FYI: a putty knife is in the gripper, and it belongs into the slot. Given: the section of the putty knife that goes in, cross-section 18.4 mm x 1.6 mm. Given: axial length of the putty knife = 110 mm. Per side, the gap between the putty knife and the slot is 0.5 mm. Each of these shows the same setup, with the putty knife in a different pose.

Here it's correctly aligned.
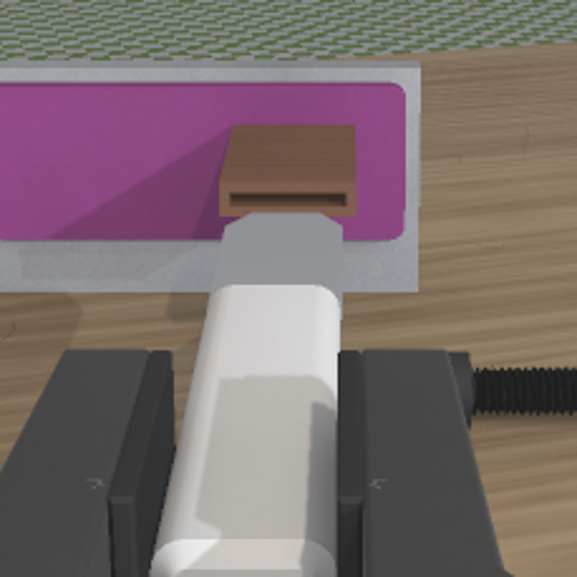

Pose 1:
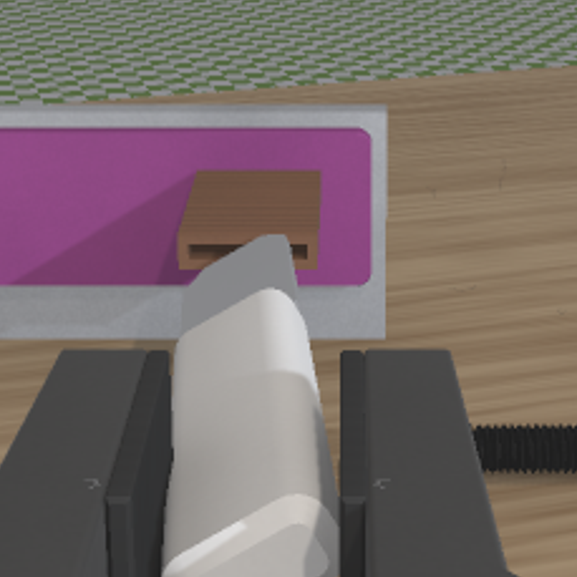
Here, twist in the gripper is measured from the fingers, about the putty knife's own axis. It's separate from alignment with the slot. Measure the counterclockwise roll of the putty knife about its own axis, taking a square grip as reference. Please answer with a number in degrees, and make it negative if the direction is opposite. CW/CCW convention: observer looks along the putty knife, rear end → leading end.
29

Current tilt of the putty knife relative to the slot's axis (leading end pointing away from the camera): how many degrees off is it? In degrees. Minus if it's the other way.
5

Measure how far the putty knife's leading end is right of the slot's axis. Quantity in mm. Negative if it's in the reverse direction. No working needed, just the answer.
-1.9

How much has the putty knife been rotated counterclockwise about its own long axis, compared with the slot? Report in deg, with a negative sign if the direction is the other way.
29
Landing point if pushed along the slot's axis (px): (236, 248)
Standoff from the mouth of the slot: 2.2 mm

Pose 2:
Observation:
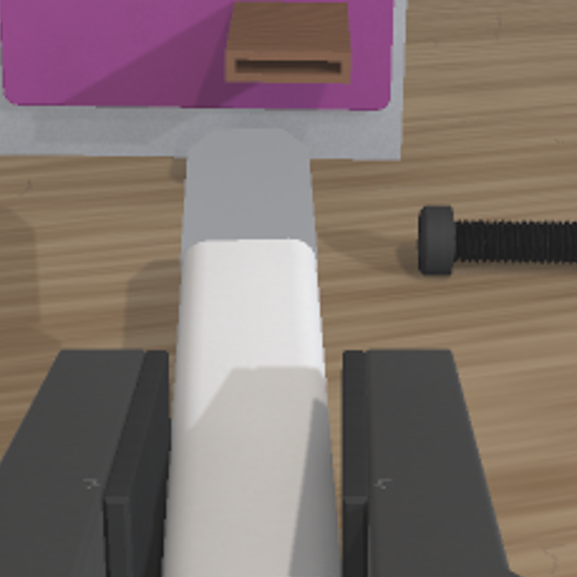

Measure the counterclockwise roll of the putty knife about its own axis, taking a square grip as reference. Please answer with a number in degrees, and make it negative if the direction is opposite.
0

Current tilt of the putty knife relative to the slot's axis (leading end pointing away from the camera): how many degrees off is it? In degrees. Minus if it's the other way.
-6

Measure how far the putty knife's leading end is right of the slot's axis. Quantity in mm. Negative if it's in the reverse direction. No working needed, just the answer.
-5.9

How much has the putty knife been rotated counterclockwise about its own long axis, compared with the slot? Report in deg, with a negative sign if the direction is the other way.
1
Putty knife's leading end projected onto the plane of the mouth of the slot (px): (256, 59)
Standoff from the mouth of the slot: 39.2 mm

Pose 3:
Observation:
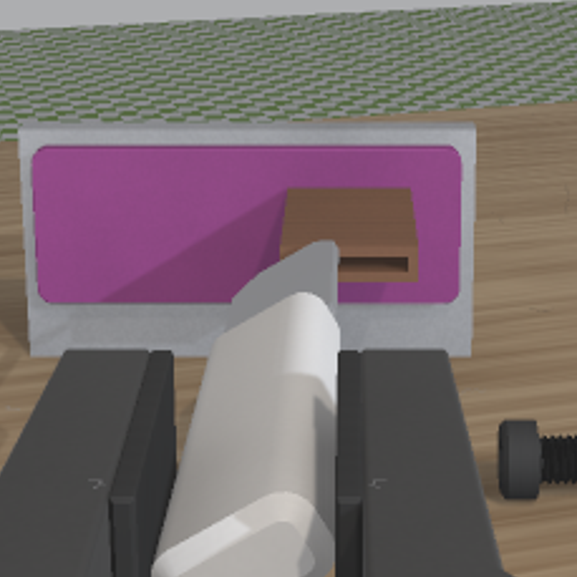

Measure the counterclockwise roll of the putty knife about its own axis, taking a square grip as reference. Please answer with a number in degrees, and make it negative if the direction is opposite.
31

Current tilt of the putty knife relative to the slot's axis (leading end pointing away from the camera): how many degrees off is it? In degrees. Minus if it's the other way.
3

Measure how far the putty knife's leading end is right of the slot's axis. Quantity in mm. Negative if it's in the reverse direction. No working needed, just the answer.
-10.1

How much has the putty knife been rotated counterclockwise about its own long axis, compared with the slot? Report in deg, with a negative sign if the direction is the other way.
31
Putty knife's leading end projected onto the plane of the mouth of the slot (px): (288, 254)
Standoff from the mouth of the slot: 2.7 mm

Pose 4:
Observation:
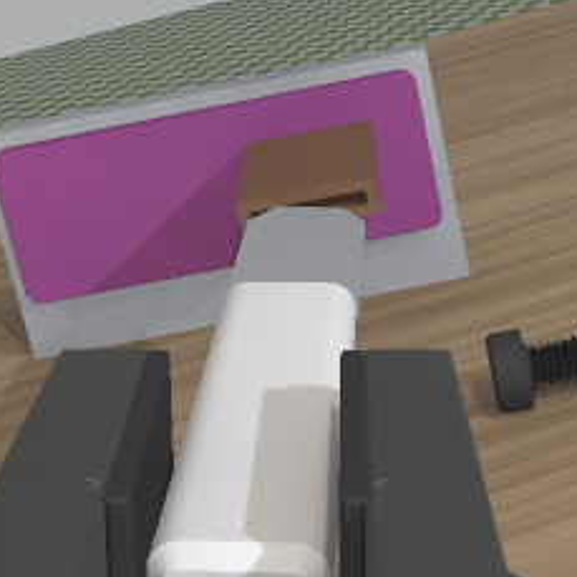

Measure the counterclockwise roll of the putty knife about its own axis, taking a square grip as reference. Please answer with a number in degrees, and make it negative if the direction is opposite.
0

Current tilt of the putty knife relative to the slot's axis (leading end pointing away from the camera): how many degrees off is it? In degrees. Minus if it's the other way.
-1

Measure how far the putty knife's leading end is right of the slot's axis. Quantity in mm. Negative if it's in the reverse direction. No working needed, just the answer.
0.3

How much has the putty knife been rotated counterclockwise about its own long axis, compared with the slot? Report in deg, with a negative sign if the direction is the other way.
-12
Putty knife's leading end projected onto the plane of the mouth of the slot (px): (310, 208)
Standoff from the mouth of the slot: 0.4 mm

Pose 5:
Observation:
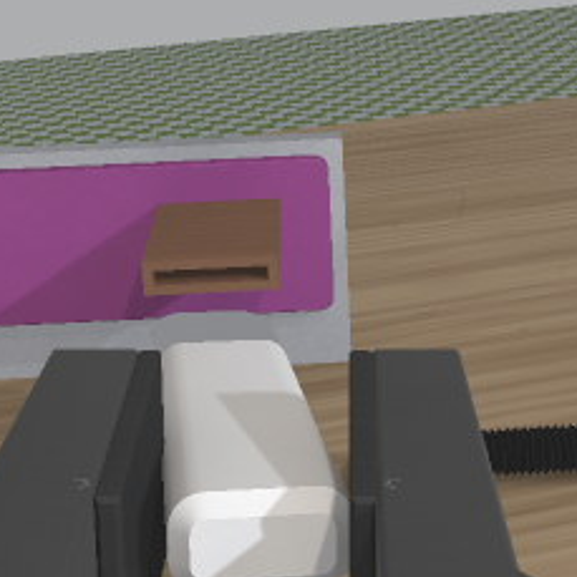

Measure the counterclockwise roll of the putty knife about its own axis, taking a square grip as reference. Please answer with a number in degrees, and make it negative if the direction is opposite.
1

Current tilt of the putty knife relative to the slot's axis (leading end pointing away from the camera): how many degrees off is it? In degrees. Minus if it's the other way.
10

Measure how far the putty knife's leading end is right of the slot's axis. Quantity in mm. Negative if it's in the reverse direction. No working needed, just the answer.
0.6

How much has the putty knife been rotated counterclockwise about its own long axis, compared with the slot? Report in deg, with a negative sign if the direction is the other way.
-2
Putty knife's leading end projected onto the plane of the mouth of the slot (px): (210, 295)
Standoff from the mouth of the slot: 9.1 mm

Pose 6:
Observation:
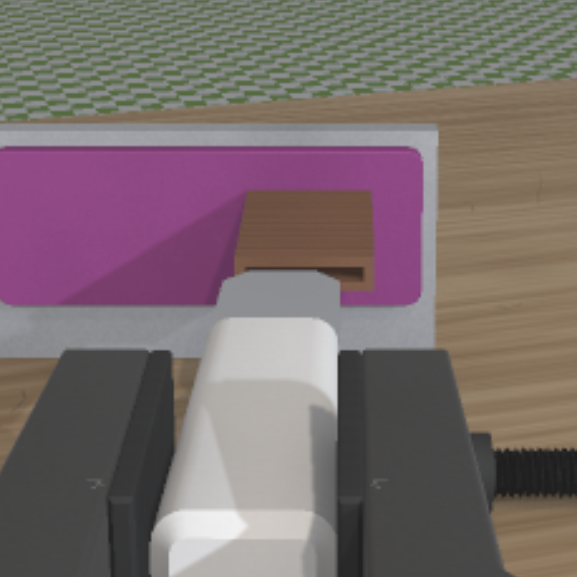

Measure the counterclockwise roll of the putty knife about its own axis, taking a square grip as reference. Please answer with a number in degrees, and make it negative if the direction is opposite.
0

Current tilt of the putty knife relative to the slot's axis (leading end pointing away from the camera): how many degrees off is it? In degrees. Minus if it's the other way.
7

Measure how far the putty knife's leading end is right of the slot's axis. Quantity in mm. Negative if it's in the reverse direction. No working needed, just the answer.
-3.5

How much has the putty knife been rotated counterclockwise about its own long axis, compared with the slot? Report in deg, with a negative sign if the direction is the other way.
0
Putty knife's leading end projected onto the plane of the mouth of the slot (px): (283, 272)
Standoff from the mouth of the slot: 0.2 mm

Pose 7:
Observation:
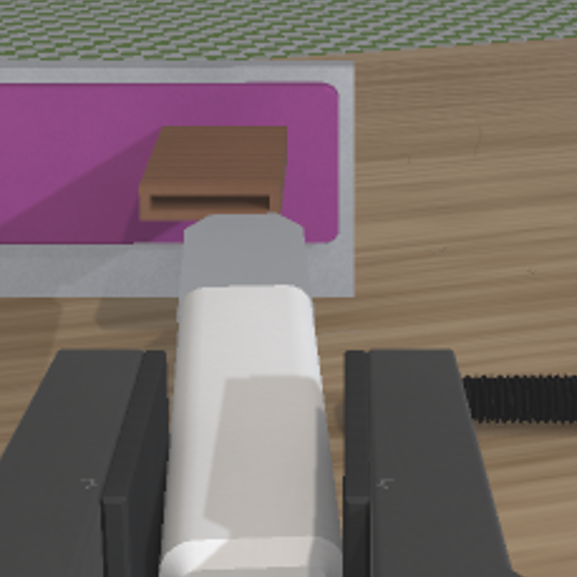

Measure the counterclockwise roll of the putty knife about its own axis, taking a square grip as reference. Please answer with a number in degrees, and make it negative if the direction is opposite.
0

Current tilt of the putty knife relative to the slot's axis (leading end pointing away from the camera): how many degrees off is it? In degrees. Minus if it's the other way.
1

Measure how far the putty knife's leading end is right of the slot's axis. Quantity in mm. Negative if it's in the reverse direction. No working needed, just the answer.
5.8

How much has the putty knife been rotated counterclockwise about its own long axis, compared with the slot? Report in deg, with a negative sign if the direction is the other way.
0
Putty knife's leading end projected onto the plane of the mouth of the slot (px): (244, 212)
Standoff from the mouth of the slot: 1.8 mm
